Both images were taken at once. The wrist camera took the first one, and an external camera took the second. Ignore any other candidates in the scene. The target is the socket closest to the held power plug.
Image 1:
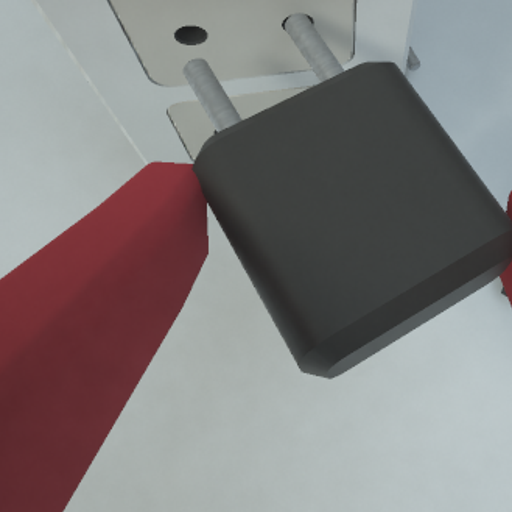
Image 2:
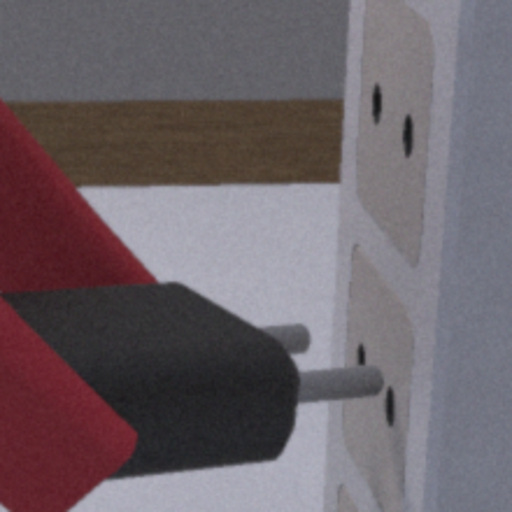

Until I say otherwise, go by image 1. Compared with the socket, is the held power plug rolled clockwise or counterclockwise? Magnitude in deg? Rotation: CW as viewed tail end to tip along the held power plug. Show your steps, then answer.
Across its tip, its midline runs from (182, 71) to (304, 15)
Matched to the socket, that would run from (182, 71) to (304, 15)
So it's rolled about 0°
=> 0°

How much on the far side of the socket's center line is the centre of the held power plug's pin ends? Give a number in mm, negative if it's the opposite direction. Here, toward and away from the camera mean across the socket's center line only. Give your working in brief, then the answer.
Image 1: tip at (245, 42), socket at (245, 29)
Image 2: tip at (339, 358), socket at (375, 384)
Let g be the gap along the axis, d the offset away from image 1's camera, and s the offset to the right in image 1
s ≈ -0.2 mm
In image 1 it looks 2.1 mm out along the axis: 0.81 g + 0.58 d = 2.1
In image 2 it looks -3.7 mm across the axis (down is positive): 0.92 d + 0.39 s = -3.7
Solving: g = 5.4 mm, d = -3.9 mm
=> -3.9

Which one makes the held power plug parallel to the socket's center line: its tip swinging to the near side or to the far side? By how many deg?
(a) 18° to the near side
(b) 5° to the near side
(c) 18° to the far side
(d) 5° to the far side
b

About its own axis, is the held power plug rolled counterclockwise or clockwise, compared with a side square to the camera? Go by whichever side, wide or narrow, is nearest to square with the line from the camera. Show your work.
Across its tip, its midline runs from (182, 71) to (304, 15)
Square to the camera, that would run from (187, 79) to (302, 6)
So it's rolled about 12° clockwise
=> clockwise

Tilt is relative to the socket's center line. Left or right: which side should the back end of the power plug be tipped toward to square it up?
Left

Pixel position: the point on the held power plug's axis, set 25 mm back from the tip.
(317, 155)

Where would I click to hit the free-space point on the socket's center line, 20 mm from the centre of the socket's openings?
(257, 129)

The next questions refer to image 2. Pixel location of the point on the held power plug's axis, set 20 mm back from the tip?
(219, 369)

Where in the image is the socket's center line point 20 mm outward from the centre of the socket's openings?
(238, 387)

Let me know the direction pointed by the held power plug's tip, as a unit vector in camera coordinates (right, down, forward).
[0.84, -0.14, 0.53]

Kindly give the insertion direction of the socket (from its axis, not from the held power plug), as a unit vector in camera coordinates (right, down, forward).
[0.98, -0.04, 0.20]

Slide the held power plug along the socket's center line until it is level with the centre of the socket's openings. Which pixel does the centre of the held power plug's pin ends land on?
(376, 358)

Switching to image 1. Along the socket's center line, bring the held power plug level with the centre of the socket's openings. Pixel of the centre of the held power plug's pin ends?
(241, 16)
